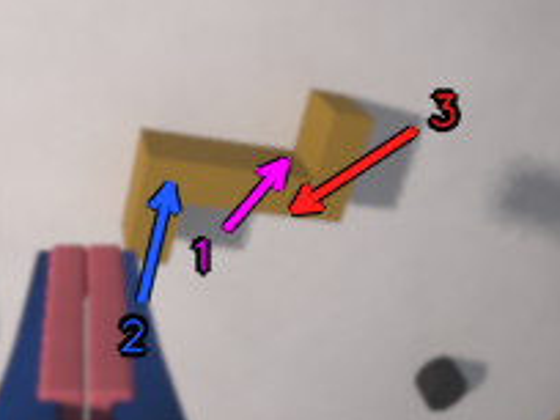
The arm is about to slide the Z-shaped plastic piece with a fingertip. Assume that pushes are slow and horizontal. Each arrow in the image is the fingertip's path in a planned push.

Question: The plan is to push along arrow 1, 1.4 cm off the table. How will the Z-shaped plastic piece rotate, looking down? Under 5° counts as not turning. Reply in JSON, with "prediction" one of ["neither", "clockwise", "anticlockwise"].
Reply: {"prediction": "anticlockwise"}
